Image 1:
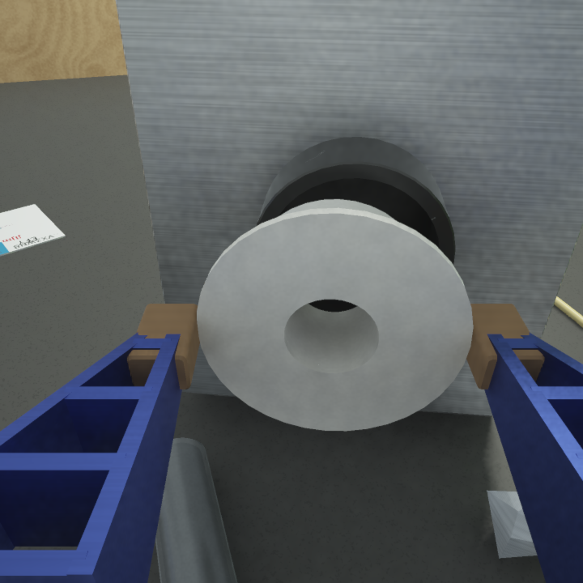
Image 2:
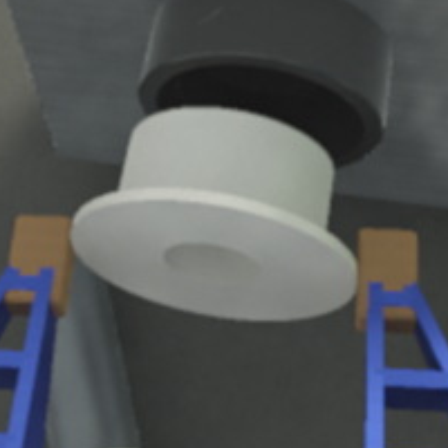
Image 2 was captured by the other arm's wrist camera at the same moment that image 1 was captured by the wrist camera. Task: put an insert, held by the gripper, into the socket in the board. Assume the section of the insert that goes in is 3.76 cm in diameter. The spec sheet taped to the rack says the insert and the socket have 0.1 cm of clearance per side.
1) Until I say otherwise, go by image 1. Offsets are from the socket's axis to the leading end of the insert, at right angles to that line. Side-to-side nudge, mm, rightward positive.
3.8 mm
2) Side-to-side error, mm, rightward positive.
-3.8 mm
